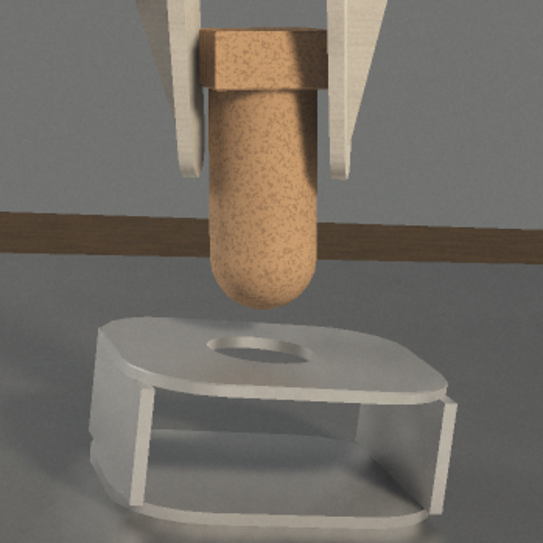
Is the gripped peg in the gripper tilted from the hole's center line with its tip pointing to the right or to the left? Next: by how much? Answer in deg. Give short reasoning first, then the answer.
Tip at (263, 307)
50 mm back along its center line: (262, 100)
If it were straight, that would be at (287, 102)
The difference has a component of 24.4 px to the left
At about 4.21 px/mm, that's 24.4 / 4.21 = 5.8 mm
Its back end leans asin(5.8 / 50) = 7° that way, so its tip points to the right
=> right, 7 degrees

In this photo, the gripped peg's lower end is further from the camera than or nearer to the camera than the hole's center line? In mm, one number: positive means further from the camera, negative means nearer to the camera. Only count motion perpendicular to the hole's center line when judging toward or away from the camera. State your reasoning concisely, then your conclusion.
Tip at (263, 307), hole at (262, 349)
Gap along the axis ≈ 7.5 mm
Pushed straight in, it lands at (260, 337)
Its miss has a component of 11.7 px further from the camera
Scale that way ≈ 0.89 px/mm
Offset = 11.7 / 0.89 = 13.1 mm
=> +13.1

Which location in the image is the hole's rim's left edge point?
(207, 343)

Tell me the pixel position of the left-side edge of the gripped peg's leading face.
(253, 307)

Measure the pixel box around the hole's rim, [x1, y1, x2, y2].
[207, 336, 316, 363]

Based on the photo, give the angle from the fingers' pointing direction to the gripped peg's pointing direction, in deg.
13 degrees

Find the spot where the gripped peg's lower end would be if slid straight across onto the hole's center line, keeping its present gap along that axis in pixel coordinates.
(265, 318)

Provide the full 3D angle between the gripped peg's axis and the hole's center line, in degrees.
7 degrees
